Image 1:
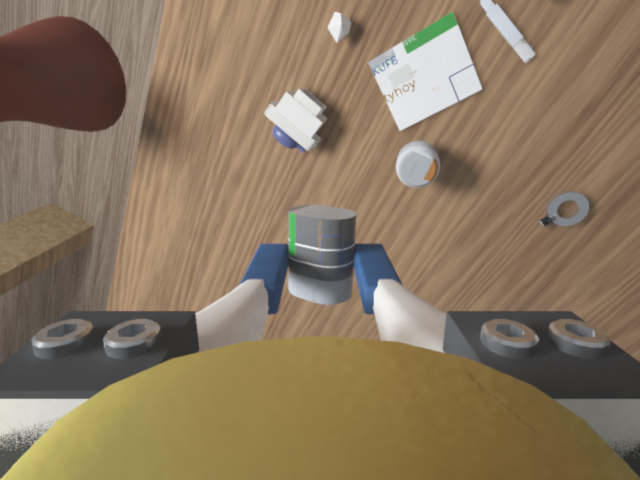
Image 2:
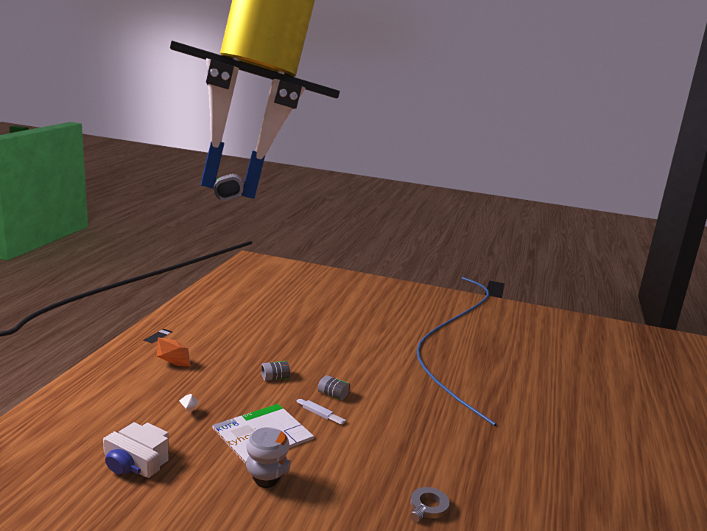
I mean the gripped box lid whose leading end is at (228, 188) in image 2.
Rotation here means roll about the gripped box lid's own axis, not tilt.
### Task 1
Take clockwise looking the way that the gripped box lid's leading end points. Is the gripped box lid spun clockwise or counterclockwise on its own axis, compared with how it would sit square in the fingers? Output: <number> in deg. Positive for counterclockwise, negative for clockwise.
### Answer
-31.4
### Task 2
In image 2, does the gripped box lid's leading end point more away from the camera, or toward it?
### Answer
toward
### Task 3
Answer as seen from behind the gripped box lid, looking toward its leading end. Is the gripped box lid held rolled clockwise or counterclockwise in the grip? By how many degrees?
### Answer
31.4° clockwise
